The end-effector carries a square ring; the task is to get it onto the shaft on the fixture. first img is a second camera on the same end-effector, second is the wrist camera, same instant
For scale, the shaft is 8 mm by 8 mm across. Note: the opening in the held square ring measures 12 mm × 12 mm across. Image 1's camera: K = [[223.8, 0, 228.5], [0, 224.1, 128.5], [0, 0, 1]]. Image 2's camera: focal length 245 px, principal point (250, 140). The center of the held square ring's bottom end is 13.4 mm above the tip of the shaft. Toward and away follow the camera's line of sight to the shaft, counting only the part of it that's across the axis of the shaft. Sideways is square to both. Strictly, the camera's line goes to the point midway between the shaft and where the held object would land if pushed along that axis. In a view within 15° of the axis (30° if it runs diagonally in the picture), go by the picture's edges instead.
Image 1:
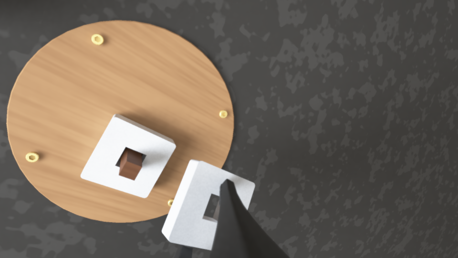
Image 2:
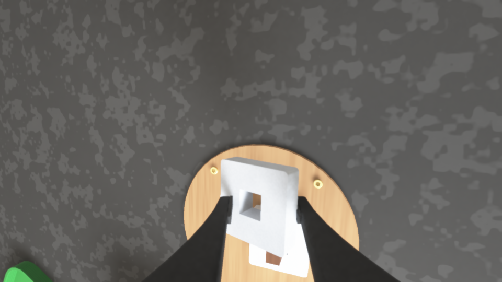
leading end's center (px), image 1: (207, 203)
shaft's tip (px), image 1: (130, 171)
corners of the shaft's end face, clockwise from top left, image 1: (126, 161), (142, 167), (134, 180), (118, 175)
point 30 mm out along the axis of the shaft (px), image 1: (128, 204)
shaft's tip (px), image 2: (272, 257)
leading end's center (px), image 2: (262, 198)
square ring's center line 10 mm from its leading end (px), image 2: (250, 204)
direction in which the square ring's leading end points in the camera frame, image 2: [0.61, -0.09, 0.79]
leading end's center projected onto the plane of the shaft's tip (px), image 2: (269, 189)
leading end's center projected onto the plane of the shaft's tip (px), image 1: (200, 190)
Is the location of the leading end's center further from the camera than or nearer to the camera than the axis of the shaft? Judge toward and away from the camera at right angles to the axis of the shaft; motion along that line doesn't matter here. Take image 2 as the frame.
nearer
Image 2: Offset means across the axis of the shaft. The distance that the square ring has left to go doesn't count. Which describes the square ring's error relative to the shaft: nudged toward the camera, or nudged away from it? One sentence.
It's nudged toward the camera.
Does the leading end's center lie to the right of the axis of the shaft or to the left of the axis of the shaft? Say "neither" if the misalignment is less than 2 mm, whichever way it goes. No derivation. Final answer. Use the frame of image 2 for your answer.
left
